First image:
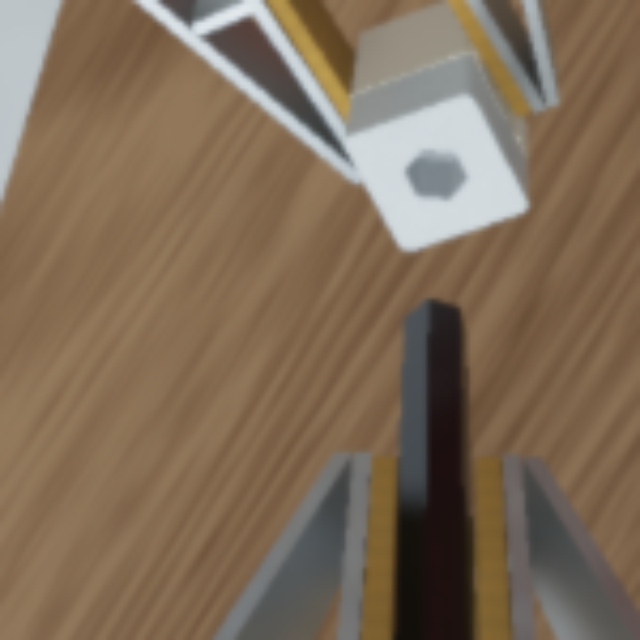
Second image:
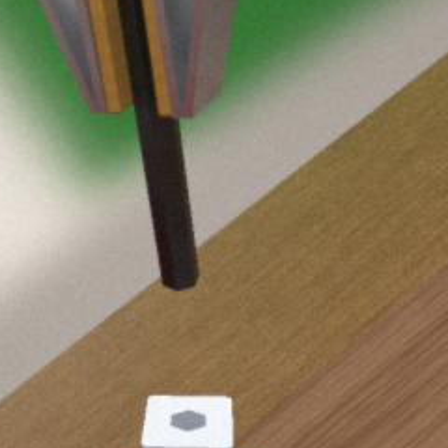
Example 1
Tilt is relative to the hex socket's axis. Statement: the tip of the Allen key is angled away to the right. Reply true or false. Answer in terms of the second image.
true
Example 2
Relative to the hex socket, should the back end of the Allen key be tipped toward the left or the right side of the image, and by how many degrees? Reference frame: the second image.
Toward the right side, 6 degrees
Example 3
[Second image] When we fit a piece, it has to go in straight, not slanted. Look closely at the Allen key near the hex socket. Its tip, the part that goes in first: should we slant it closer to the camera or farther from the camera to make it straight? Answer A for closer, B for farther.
A
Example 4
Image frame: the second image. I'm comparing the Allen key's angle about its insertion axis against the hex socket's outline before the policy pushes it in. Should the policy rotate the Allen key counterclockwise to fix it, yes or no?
Yes.
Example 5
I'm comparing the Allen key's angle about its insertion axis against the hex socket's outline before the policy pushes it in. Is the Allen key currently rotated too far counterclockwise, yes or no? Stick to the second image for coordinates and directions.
No.
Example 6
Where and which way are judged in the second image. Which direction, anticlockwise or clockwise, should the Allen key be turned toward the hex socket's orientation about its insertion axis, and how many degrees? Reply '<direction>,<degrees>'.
anticlockwise,11
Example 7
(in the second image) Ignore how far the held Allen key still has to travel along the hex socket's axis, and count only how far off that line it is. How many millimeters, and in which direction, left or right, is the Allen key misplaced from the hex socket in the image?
1.0 mm, left
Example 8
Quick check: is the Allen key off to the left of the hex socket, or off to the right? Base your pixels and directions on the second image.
It's off to the left.
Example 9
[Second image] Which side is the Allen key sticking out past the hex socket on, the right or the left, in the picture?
left
